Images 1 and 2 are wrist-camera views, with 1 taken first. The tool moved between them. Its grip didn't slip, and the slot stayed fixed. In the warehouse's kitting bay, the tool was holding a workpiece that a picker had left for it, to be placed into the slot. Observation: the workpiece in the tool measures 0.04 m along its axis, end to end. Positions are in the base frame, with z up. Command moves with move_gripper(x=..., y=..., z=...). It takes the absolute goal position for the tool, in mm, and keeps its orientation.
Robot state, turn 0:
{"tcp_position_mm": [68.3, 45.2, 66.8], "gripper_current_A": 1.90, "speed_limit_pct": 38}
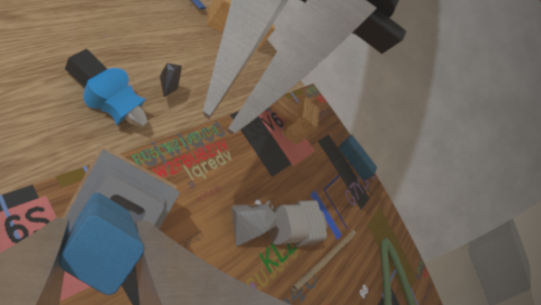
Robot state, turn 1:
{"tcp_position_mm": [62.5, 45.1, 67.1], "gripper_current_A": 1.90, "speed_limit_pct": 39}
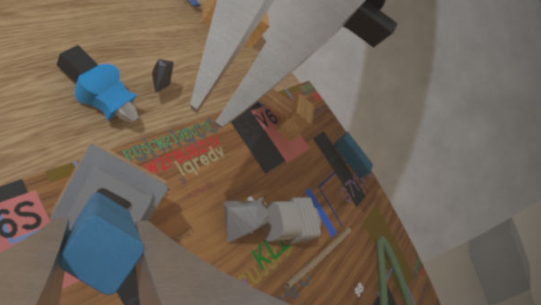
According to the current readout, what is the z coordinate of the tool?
67.1 mm
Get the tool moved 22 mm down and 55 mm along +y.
move_gripper(x=62.5, y=100.1, z=45.1)
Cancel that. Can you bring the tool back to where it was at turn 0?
move_gripper(x=68.3, y=45.2, z=66.8)
